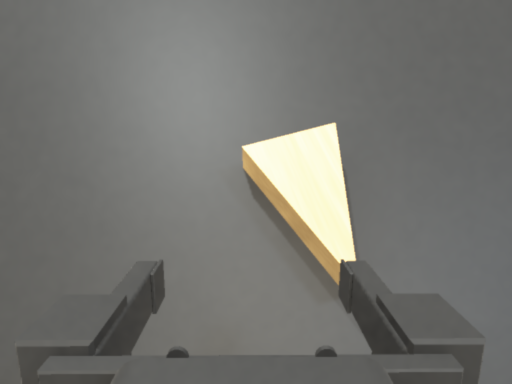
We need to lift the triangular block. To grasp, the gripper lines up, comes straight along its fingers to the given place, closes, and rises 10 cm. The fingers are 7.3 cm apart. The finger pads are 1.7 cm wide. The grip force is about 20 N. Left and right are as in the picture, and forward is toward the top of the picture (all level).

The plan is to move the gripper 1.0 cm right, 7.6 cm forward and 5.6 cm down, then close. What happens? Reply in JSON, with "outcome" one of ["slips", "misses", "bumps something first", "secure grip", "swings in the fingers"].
{"outcome": "bumps something first"}

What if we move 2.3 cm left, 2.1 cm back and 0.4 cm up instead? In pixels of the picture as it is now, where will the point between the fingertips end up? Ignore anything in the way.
(190, 329)

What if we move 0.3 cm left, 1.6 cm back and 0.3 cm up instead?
(243, 316)
